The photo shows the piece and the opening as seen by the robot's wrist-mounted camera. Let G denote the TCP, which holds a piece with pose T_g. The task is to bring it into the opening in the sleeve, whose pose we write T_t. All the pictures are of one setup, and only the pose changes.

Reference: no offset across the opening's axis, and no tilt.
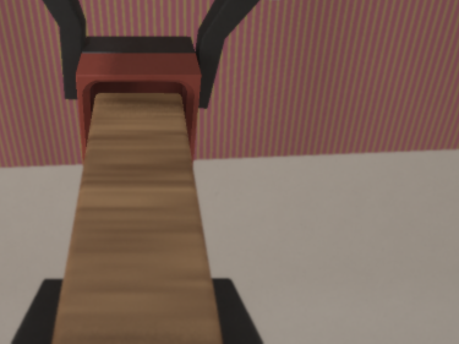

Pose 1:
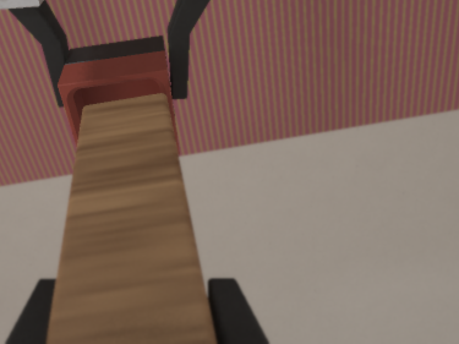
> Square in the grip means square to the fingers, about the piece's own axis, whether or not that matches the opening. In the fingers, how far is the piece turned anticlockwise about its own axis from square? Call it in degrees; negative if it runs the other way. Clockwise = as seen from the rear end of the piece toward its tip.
9
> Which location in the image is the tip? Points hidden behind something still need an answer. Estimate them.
(130, 132)
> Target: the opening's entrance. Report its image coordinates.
(121, 122)
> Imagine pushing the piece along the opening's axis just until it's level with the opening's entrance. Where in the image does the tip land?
(131, 108)

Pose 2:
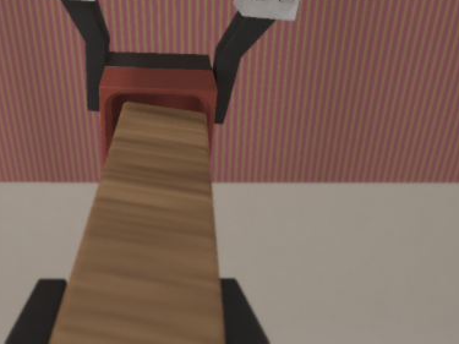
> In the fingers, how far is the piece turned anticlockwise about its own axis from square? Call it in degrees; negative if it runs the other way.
-6
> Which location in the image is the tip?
(160, 140)
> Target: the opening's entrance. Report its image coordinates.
(156, 137)
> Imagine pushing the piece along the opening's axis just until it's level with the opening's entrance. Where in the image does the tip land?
(160, 133)

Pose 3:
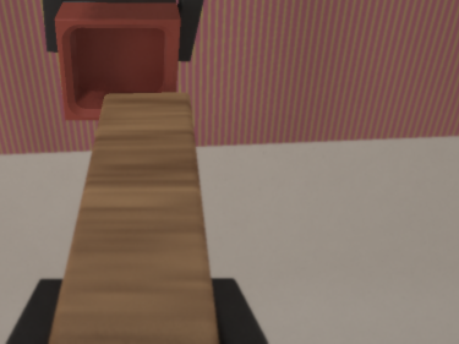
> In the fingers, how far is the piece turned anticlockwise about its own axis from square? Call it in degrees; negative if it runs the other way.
4
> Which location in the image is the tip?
(148, 125)
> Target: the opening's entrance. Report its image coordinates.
(118, 73)
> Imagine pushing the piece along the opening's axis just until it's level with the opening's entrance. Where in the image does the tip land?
(148, 111)

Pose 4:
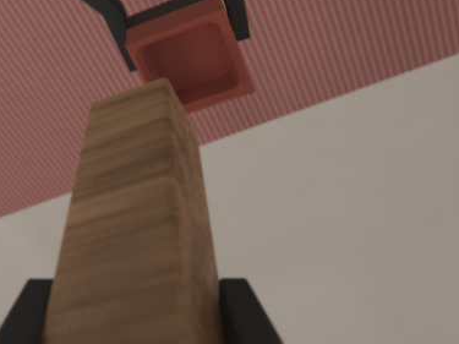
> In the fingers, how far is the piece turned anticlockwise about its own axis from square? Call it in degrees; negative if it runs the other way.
25
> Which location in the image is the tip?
(144, 120)
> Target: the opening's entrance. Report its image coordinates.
(192, 70)
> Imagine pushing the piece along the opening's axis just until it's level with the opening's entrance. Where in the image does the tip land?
(145, 75)
